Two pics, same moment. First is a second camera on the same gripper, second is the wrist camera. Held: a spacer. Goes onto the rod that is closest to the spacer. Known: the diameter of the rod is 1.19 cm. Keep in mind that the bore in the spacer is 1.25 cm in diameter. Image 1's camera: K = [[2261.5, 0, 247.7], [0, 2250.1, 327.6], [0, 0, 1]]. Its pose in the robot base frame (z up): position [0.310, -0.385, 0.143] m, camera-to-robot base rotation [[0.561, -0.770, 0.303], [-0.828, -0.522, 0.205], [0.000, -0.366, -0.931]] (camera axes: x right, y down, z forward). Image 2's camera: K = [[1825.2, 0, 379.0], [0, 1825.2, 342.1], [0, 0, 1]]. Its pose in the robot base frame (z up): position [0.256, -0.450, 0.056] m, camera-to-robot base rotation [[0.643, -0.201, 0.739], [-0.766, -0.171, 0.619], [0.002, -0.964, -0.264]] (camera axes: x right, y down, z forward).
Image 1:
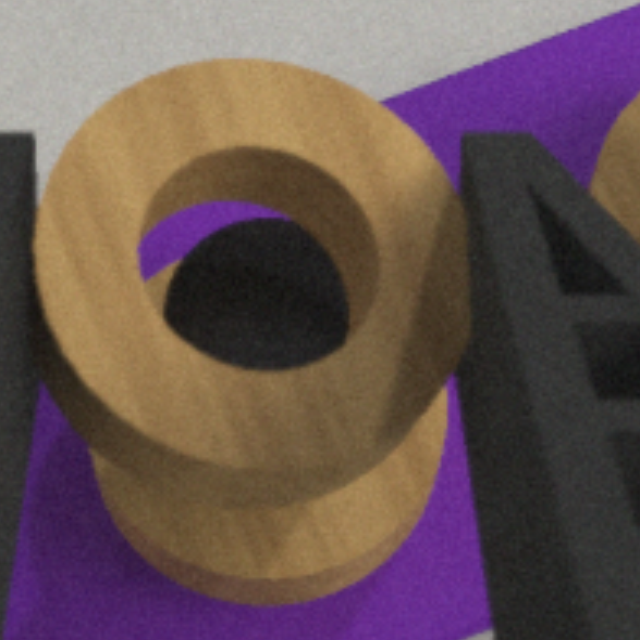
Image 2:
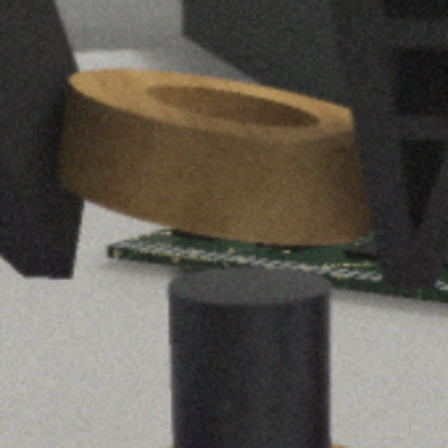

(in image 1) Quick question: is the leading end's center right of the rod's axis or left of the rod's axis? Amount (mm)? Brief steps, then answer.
Leading end at [235, 307], rod at [268, 312]
Gap along the axis ≈ 6.7 mm
Pushed straight on, it lands at [236, 351]
Its miss has a component of 31.9 px left
Scale that way ≈ 17.76 px/mm
Offset = 31.9 / 17.76 = 1.8 mm
Final answer: Left, 1.8 mm
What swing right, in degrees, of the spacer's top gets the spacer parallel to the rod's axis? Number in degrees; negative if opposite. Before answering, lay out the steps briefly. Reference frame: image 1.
Leading end at [235, 307]
10 mm back along its center line: [271, 231]
If it were straight, that would be at [234, 231]
The difference has a component of 37.1 px right
At about 20.29 px/mm, that's 37.1 / 20.29 = 1.8 mm
Its top leans asin(1.8 / 10) = 10° that way, so its leading end points left
Final answer: -10
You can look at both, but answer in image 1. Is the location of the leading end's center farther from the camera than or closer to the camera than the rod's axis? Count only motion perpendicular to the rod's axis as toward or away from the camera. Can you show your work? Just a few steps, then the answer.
Image 1: leading end at [235, 307], rod at [268, 312]
Image 2: leading end at [217, 200], rod at [249, 285]
Let g be the gap along the axis, d the offset away from image 1's camera, and s the offset to the right in image 1
s ≈ -1.8 mm
In image 1 it looks 0.3 mm out along the axis: 0.37 g + 0.93 d + 0.02 s = 0.3
In image 2 it looks 6.0 mm out along the axis: 0.97 g + 0.23 d - 0.04 s = 6.0
Solving: g = 6.7 mm, d = -2.3 mm
Final answer: Closer
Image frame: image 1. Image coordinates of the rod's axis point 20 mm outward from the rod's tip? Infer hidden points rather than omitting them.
[272, 159]
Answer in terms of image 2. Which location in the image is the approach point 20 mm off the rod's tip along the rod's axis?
[244, 8]
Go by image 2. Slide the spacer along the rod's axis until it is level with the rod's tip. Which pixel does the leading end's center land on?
[219, 292]
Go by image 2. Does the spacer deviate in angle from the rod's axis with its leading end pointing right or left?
Left
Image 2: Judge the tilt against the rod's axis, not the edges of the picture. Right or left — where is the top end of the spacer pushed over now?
It is pushed over to the right.
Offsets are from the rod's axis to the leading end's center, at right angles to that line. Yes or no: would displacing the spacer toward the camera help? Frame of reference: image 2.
No
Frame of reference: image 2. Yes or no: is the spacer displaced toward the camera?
Yes
